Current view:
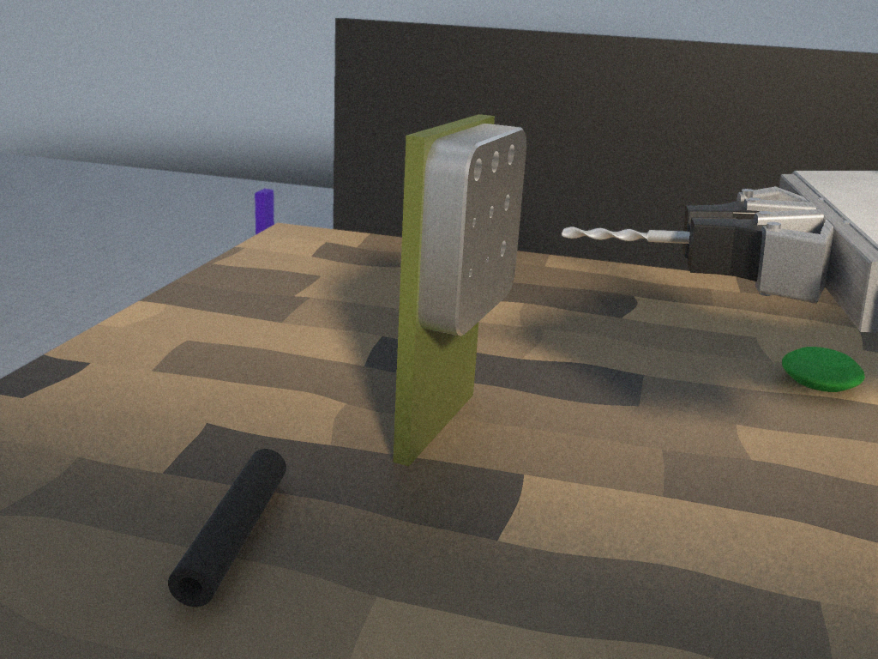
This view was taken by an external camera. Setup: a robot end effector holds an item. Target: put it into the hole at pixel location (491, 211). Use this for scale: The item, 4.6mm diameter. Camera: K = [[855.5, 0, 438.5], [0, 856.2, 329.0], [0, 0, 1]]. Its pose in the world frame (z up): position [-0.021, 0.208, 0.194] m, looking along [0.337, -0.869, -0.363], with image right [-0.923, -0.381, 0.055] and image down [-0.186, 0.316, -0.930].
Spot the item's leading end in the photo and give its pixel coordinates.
(563, 232)

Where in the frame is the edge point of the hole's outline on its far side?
(493, 212)

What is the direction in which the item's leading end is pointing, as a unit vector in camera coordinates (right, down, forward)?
[-0.90, -0.09, 0.43]

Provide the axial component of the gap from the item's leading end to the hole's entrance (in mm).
33.9 mm

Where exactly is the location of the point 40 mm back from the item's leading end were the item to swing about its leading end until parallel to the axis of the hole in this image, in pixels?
(664, 247)

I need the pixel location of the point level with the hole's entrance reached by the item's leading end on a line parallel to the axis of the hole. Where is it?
(484, 220)

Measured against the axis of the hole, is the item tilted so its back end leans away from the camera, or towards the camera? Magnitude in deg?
Towards, 5°

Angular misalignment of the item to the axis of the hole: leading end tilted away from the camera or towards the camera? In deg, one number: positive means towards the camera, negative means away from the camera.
-5

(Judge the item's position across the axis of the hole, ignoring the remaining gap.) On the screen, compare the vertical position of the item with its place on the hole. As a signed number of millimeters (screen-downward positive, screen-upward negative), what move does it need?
-3.9 mm

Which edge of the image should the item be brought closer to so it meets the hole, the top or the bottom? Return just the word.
top

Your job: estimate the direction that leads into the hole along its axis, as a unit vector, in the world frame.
[1.00, 0.00, 0.00]

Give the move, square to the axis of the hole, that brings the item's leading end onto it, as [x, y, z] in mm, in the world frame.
[0.0, -8.7, 1.8]

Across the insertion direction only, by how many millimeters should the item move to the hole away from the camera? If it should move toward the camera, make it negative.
+8.0 mm

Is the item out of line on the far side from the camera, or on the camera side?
On the camera side, 8.0 mm.

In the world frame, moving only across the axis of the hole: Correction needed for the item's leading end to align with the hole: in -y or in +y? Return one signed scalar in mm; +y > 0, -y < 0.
-8.7

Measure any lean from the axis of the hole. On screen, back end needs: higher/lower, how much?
Lower, 6°

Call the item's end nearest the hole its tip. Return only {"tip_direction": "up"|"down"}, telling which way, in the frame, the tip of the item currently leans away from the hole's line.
{"tip_direction": "down"}
